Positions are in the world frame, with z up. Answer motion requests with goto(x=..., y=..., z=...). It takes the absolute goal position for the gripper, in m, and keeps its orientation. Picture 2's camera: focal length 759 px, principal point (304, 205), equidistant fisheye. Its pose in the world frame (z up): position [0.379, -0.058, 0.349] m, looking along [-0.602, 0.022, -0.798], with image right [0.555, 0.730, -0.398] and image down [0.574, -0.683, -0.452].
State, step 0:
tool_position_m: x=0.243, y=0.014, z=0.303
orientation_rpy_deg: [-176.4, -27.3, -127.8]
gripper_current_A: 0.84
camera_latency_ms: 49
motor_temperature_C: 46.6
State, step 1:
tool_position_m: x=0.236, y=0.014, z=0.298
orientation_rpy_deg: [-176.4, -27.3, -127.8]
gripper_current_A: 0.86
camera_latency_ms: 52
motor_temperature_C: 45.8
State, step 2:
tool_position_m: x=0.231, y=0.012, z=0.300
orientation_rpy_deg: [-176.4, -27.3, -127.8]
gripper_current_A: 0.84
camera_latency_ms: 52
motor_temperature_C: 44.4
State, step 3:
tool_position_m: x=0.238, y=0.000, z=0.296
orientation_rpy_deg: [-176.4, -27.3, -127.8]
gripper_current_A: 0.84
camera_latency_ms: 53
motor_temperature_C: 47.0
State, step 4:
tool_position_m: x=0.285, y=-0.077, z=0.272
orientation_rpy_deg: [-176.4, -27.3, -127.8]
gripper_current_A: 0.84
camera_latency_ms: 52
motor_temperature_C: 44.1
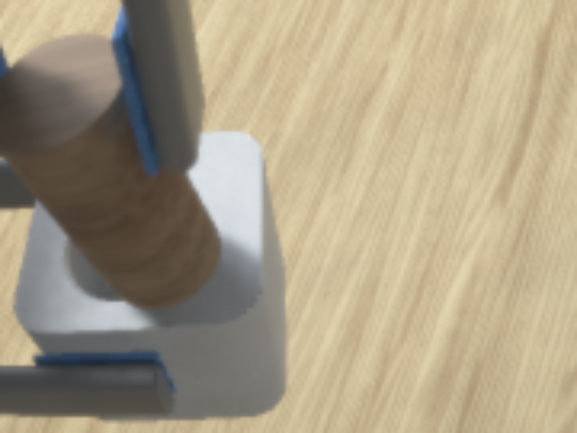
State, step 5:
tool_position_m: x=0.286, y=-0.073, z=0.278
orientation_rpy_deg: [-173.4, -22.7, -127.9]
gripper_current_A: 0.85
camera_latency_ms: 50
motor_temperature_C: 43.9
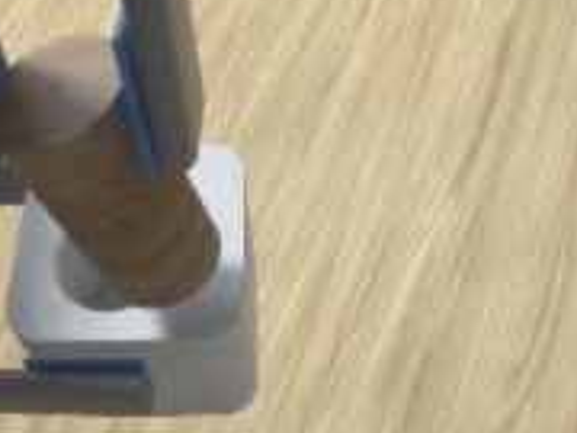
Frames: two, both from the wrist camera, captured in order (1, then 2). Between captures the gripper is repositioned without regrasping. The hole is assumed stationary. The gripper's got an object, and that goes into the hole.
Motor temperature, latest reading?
43.9 C
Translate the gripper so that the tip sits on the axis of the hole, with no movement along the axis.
goto(x=0.273, y=-0.079, z=0.282)
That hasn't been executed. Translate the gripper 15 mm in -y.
goto(x=0.286, y=-0.088, z=0.278)
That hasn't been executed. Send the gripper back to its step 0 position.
goto(x=0.243, y=0.014, z=0.303)
